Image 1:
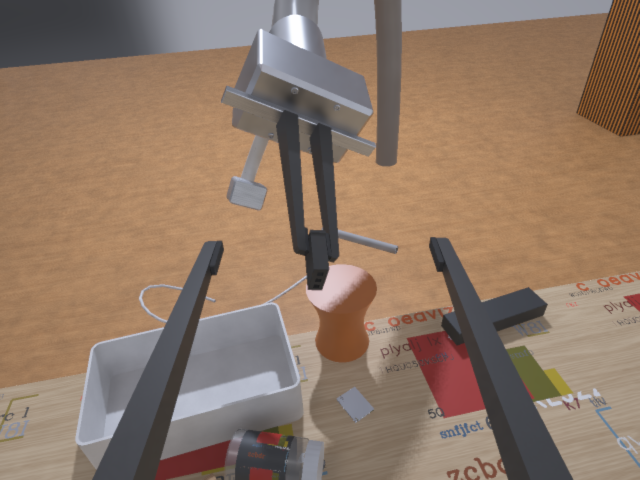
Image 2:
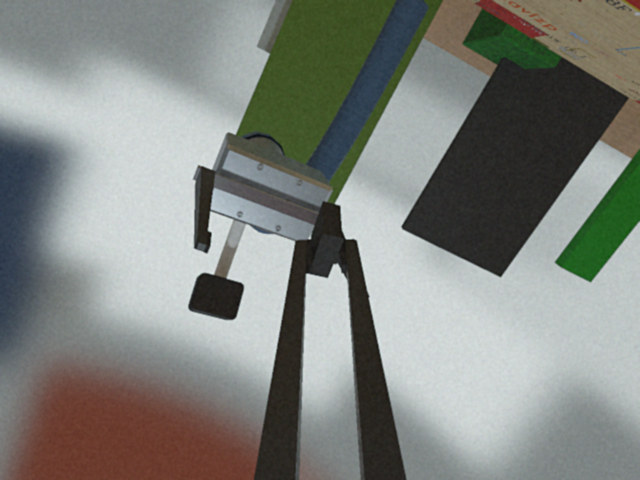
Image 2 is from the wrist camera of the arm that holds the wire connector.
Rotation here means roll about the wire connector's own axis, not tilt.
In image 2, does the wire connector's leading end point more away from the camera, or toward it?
Away

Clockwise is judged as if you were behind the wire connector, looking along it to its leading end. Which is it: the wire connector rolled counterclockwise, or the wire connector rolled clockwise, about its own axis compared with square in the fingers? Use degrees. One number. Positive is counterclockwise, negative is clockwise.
-17
